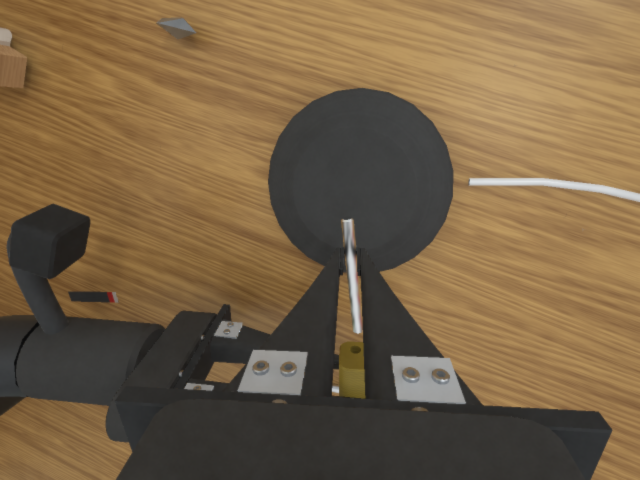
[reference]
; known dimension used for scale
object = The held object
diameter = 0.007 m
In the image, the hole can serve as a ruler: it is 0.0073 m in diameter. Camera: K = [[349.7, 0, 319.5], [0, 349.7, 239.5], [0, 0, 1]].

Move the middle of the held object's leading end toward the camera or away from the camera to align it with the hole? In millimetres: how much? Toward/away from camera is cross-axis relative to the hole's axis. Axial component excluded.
away, 1 mm

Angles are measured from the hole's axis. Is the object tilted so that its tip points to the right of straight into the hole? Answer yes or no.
yes

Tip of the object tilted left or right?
Right
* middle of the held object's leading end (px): (358, 330)
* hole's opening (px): (355, 349)
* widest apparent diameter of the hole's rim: 11 px
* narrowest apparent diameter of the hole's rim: 8 px
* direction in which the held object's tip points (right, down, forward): [0.12, 0.91, 0.39]
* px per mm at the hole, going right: 1.6
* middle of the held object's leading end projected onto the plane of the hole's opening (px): (357, 350)
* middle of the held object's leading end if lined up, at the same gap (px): (355, 330)
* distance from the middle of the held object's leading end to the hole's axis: 2 mm
